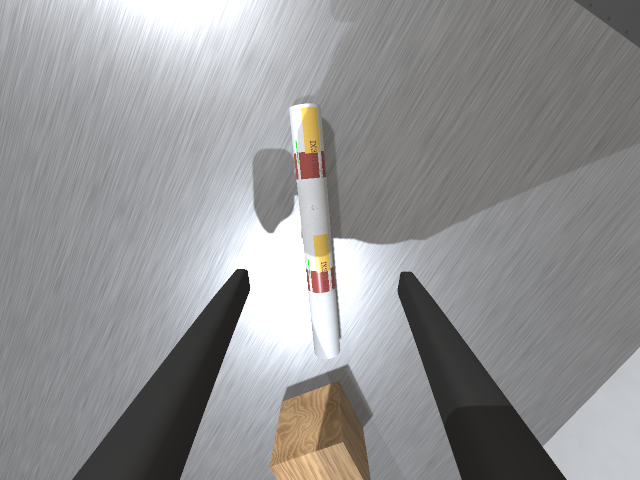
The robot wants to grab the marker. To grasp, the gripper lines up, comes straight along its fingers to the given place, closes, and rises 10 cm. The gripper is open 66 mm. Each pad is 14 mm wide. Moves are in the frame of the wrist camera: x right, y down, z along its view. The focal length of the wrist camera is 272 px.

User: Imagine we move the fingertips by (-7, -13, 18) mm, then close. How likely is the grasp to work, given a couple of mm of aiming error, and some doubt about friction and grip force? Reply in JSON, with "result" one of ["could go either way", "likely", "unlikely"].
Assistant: {"result": "unlikely"}

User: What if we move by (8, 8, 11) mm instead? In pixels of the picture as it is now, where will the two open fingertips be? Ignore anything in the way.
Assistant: (271, 292) and (409, 295)
